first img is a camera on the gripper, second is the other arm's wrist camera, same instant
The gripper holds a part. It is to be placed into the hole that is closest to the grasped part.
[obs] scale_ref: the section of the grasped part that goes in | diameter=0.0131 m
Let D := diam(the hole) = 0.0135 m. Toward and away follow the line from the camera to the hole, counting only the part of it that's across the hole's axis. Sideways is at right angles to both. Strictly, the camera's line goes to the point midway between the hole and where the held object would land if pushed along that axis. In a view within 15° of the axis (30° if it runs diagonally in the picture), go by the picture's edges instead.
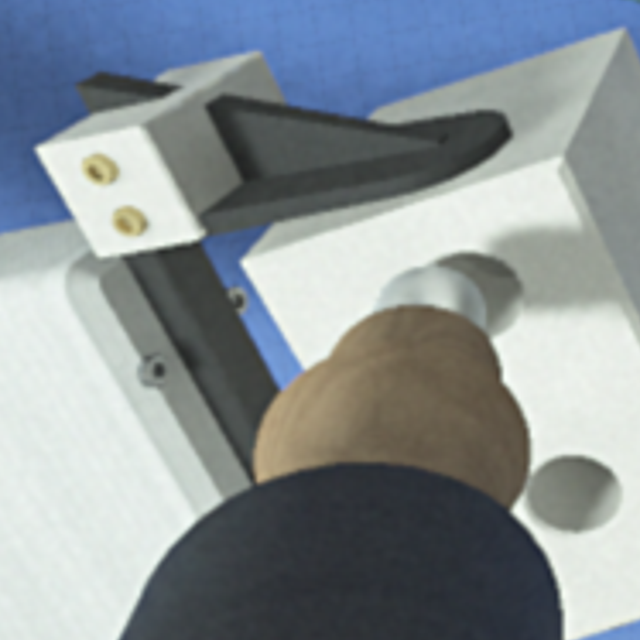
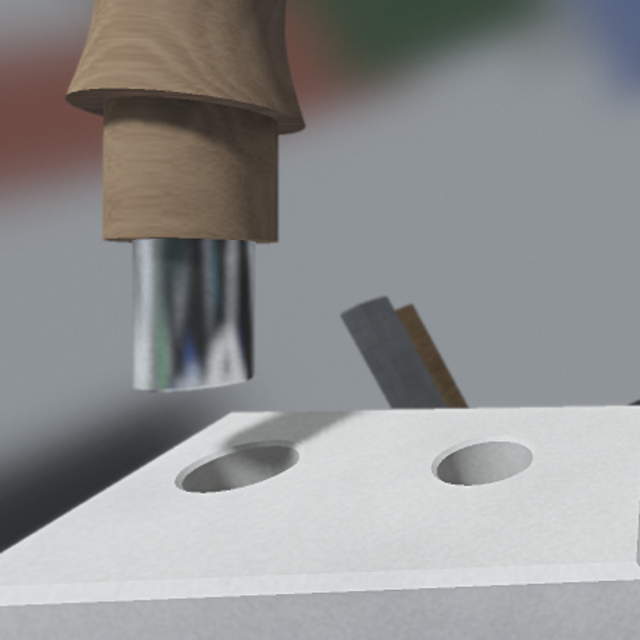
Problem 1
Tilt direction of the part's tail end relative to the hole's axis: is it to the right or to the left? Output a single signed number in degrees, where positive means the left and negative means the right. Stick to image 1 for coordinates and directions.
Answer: -6.4

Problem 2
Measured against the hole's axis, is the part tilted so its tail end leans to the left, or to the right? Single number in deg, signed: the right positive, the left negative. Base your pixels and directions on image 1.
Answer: 6.4

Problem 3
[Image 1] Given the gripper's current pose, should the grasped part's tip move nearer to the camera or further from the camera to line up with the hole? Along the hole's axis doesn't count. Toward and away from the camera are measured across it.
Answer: Further

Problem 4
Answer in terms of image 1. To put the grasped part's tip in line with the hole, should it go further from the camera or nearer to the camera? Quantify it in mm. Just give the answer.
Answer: 3.1 mm further
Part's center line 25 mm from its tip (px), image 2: [196, 204]

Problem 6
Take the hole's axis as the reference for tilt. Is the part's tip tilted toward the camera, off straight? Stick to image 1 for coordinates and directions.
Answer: No.
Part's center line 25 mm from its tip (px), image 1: [410, 401]

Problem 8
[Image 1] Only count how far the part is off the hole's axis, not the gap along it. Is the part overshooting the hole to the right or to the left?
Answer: left

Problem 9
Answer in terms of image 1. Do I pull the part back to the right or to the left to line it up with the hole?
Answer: right
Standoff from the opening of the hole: 12.3 mm
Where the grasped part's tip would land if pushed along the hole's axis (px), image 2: [207, 465]
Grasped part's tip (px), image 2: [196, 383]
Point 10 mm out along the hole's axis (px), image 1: [452, 335]
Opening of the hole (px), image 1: [471, 299]
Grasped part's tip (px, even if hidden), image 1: [430, 313]
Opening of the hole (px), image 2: [243, 464]
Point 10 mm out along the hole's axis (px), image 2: [235, 398]
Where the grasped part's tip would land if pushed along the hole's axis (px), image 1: [455, 269]

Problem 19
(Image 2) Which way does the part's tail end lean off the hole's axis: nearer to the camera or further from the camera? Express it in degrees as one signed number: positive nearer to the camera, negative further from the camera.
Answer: -9.9

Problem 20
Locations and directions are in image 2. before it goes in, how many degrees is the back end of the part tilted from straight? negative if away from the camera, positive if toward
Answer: -9.9°
